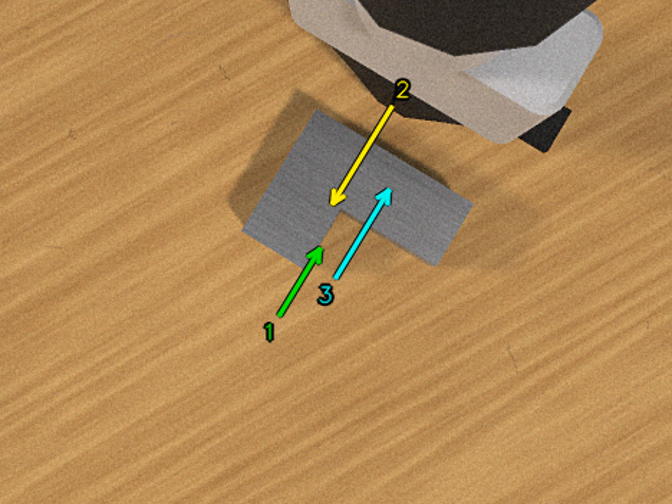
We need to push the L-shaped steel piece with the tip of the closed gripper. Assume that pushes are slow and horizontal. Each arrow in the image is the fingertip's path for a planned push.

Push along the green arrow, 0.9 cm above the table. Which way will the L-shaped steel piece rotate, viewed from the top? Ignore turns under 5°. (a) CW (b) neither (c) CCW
b
